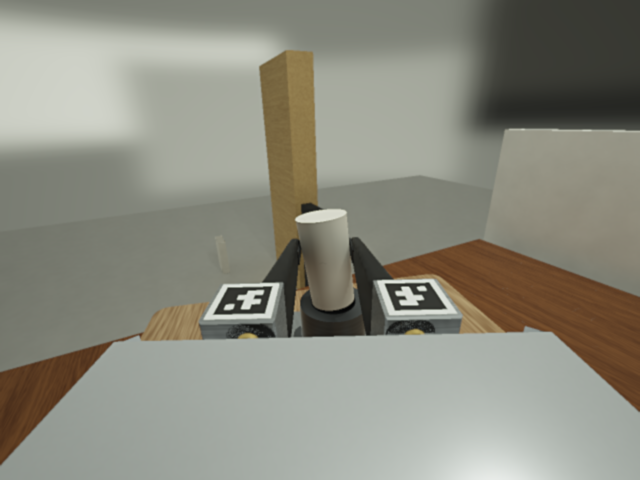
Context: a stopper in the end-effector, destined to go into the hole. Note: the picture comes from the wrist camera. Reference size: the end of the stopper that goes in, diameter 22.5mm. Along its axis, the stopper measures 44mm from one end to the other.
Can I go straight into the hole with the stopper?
Not yet. Swing the stopper's tail end 7° right and 5° closer to the camera, pivoting on its bottom. Move the stopper 3.0 mm farther from the camera. Then push it straight in.
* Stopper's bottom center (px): [333, 299]
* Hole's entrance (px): [333, 300]
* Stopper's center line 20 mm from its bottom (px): [327, 262]
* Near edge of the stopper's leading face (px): [333, 310]
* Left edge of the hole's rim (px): [311, 300]
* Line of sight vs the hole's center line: 56°
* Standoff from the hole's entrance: 3.0 mm
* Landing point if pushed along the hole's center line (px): [333, 304]
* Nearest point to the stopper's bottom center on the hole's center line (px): [333, 296]
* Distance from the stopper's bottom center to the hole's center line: 3.0 mm
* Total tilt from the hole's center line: 8°
